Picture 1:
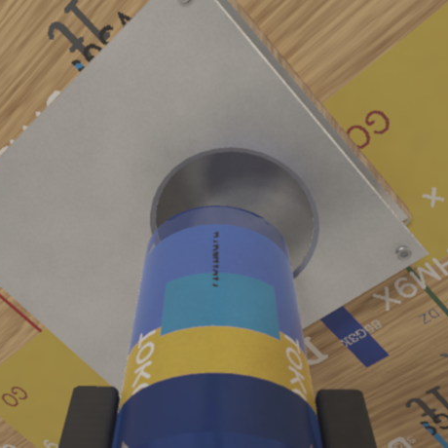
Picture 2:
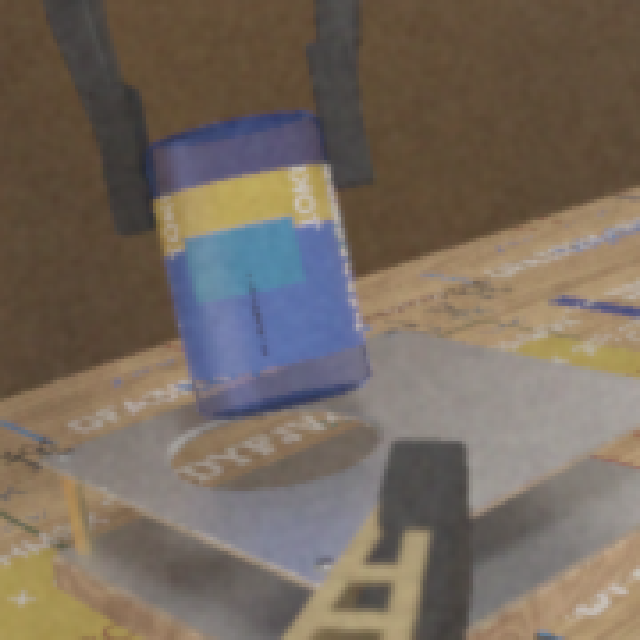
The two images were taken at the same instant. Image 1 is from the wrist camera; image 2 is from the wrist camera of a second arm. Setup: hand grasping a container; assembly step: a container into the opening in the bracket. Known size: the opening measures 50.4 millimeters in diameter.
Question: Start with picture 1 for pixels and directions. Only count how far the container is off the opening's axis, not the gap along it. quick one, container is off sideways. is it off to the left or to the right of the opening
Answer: to the left
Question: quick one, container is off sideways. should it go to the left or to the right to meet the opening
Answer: to the right
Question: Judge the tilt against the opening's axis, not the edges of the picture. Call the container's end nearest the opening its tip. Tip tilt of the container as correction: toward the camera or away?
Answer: As correction, the tip should be tilted 12° away from the camera.
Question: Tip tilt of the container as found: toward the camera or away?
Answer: As found, the tip is tilted 12° toward the camera.
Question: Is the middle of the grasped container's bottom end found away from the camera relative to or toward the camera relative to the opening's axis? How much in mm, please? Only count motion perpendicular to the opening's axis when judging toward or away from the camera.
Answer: Away, 6.3 mm
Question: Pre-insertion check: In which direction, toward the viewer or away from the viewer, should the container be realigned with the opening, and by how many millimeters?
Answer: Toward the viewer, 6.3 mm
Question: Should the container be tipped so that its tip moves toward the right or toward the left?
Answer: Its tip should move toward the right.
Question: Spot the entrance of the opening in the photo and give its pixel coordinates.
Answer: (232, 228)
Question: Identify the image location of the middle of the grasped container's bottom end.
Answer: (216, 257)
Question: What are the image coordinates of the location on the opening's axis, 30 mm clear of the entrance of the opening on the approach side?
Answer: (223, 281)
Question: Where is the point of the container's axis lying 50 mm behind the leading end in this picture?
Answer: (216, 416)
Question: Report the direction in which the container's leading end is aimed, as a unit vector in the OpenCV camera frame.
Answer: [0.02, -0.59, 0.81]
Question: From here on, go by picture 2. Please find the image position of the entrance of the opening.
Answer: (273, 444)
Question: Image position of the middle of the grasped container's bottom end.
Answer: (286, 400)
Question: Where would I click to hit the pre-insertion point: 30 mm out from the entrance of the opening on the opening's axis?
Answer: (257, 324)
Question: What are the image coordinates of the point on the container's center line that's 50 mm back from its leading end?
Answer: (244, 196)
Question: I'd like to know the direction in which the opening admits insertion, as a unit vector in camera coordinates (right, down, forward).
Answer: [0.06, 0.96, 0.29]
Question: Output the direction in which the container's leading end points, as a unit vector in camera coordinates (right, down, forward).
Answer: [0.20, 0.98, 0.07]
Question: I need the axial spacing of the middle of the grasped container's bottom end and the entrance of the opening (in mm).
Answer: 8.7 mm
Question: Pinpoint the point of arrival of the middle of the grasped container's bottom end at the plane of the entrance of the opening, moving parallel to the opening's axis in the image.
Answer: (291, 434)
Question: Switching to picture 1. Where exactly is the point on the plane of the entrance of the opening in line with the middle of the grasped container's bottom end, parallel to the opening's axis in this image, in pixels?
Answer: (219, 243)
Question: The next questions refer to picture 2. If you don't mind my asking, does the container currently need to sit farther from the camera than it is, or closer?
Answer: closer
